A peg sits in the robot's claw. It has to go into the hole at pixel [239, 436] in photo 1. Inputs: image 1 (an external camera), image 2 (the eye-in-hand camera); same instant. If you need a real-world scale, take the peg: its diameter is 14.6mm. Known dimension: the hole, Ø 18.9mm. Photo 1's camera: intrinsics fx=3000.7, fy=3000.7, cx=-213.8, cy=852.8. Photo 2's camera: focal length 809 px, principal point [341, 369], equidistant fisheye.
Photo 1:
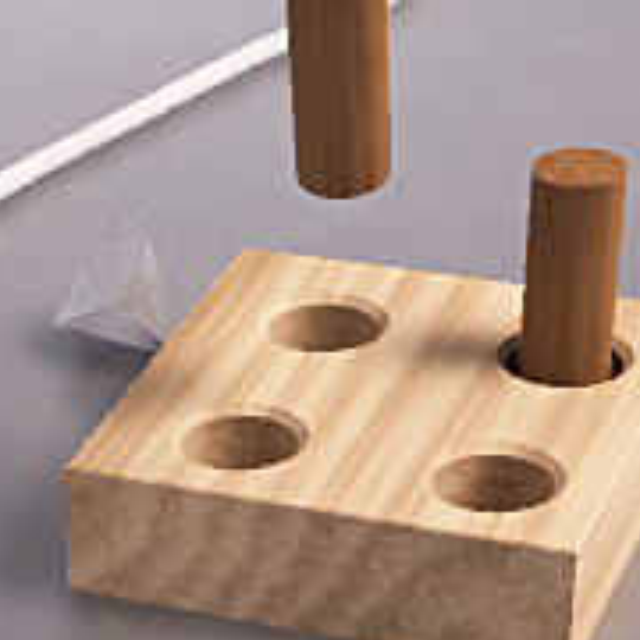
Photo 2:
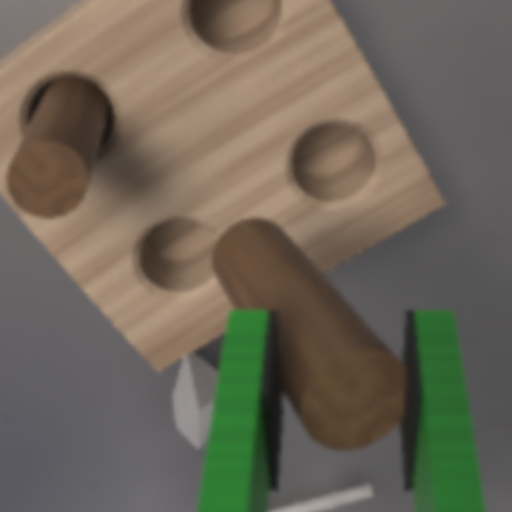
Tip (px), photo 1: [343, 170]
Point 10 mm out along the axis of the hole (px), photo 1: [239, 380]
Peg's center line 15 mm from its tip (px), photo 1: [340, 88]
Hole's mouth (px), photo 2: [334, 165]
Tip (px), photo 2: [252, 257]
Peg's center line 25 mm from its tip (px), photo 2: [294, 315]
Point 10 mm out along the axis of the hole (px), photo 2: [343, 183]
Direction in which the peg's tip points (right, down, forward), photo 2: [-0.35, -0.47, 0.81]
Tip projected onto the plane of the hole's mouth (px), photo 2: [237, 175]
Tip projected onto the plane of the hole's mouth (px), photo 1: [338, 390]
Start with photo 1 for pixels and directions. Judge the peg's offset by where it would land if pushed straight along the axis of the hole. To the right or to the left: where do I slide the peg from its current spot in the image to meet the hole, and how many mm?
To the left, 15.5 mm
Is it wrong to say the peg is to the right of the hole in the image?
No
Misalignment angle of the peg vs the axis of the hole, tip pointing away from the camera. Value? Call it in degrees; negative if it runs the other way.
11
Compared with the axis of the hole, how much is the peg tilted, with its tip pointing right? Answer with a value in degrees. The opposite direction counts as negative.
4
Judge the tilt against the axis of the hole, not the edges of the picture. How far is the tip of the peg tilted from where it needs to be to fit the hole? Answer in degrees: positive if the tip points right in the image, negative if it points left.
+4°
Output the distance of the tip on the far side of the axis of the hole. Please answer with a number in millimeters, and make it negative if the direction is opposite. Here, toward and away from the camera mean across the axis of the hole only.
14.7
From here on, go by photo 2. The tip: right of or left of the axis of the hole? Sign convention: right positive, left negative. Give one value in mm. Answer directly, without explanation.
-20.8
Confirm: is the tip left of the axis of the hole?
Yes
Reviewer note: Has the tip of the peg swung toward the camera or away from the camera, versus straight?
The tip has swung 3° away from the camera.
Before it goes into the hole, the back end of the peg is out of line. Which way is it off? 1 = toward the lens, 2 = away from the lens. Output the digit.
1
